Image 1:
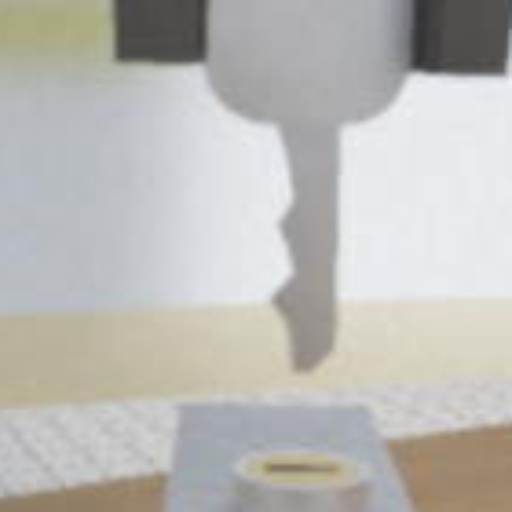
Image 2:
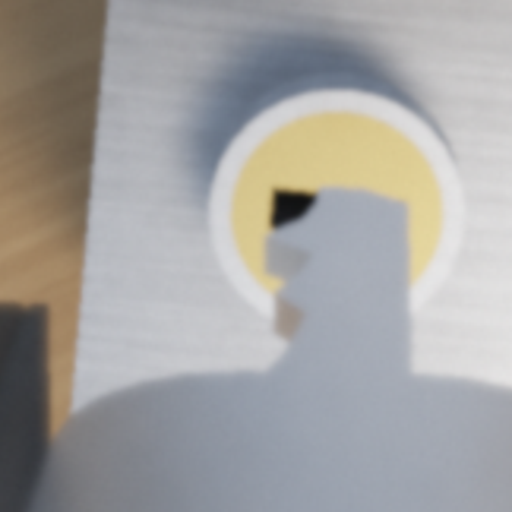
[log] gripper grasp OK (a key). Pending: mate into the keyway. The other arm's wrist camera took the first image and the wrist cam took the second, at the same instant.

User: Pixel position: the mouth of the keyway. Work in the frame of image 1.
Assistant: (301, 468)
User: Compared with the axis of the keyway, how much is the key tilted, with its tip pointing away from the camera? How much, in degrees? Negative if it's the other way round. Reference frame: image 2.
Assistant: -2
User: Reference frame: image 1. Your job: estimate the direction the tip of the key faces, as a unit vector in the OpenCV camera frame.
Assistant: [-0.02, 0.94, 0.35]
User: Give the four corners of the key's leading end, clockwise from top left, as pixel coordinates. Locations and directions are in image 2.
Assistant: (319, 187), (360, 187), (360, 223), (319, 223)
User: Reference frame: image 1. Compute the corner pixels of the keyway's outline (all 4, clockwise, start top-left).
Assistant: (264, 464), (337, 466), (339, 473), (265, 471)
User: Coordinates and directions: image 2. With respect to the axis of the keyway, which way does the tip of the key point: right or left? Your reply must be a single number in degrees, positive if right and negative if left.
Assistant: +2
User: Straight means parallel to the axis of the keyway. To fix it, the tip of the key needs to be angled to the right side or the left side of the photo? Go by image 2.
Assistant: It needs to be angled to the left side.
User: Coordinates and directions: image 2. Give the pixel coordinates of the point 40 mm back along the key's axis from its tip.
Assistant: (320, 491)
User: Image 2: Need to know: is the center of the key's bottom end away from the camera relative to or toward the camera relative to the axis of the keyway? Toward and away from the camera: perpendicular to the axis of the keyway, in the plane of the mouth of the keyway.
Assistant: Toward
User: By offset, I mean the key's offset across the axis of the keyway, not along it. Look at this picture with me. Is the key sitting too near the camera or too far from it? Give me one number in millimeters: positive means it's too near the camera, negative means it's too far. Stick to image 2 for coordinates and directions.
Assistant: +4.1 mm
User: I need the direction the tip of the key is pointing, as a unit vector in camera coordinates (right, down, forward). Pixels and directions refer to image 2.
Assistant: [0.03, -0.20, 0.98]
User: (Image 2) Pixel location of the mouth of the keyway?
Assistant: (337, 214)
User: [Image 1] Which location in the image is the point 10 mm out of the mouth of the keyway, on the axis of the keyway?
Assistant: (304, 389)
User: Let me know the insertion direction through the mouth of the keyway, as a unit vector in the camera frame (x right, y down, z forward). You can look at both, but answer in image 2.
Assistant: [0.00, -0.17, 0.99]
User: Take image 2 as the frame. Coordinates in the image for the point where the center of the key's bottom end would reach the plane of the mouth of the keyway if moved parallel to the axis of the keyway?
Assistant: (338, 156)
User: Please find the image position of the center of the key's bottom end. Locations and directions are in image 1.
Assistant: (301, 370)
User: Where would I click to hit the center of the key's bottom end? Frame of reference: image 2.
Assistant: (340, 205)
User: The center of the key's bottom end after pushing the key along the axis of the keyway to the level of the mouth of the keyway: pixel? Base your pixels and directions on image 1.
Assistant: (297, 459)
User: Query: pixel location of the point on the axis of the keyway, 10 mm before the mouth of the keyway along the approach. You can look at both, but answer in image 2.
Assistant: (338, 260)
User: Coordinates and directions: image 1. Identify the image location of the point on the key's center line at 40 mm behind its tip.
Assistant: (306, 45)
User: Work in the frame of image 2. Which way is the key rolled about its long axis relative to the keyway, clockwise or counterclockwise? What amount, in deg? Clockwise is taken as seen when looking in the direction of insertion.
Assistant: Counterclockwise, 6°
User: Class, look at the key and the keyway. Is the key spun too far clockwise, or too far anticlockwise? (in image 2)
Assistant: anticlockwise
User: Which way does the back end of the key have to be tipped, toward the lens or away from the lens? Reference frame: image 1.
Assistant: Away from the lens
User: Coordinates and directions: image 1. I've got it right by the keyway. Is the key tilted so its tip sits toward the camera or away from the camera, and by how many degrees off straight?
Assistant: Tip away from the camera, 3°
